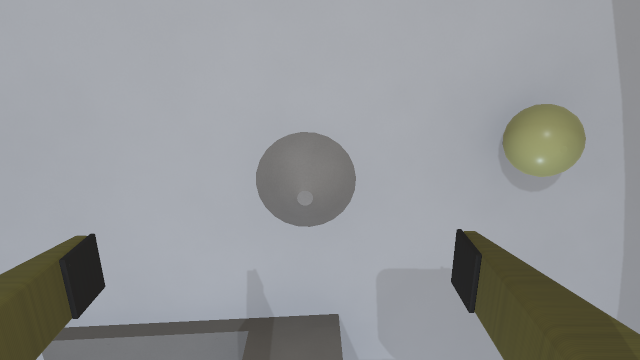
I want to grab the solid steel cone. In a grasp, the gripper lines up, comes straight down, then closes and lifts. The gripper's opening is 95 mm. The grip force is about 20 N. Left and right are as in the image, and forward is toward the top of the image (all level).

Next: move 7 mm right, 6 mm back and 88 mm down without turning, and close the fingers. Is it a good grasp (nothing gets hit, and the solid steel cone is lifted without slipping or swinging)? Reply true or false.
false

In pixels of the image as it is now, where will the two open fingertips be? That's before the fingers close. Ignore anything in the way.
(208, 179) and (406, 177)

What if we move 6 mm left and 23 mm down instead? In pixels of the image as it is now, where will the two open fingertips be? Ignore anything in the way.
(118, 225) and (413, 221)

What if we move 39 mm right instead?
(248, 259) and (596, 254)

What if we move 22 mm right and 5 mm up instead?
(177, 268) and (541, 263)
